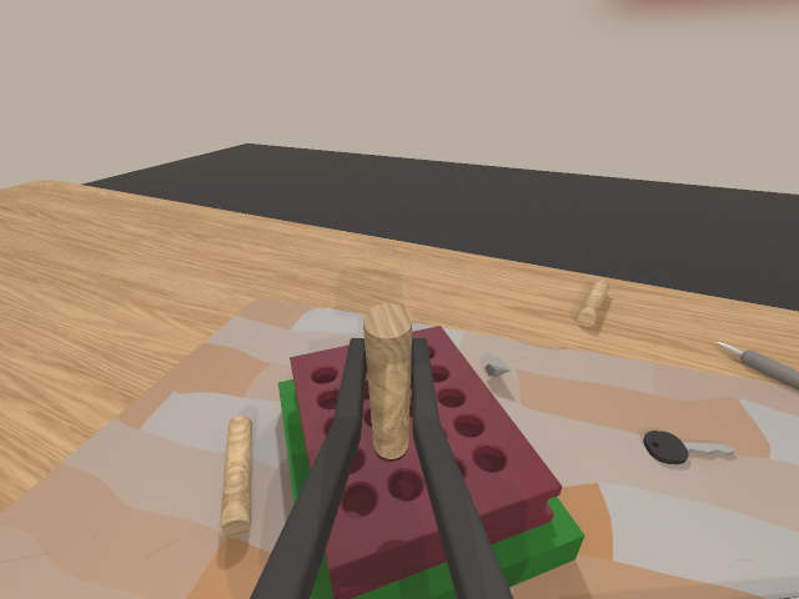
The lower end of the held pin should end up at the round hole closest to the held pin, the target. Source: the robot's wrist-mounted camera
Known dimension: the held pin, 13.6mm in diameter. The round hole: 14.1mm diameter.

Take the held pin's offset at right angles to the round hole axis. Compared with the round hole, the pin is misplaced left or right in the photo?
Left
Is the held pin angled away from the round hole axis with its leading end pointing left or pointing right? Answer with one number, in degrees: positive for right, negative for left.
-0.4
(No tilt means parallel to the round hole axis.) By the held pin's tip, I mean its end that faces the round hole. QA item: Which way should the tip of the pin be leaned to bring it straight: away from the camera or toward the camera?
The tip should be leaned 11.6° toward the camera.
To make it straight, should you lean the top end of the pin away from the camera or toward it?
away
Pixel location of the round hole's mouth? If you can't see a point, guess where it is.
(405, 484)
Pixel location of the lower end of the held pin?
(391, 442)
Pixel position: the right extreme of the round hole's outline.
(422, 483)
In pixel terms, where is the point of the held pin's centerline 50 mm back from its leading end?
(388, 359)
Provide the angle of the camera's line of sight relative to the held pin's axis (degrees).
28.2°
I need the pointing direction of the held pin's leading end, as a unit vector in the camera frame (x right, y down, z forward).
[0.00, 0.74, 0.68]
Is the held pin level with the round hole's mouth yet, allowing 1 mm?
No
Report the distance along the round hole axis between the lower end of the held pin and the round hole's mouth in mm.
25.9 mm
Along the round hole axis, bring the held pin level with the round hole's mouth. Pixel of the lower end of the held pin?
(392, 483)
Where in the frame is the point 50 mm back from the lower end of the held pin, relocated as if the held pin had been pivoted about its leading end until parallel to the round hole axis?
(387, 337)
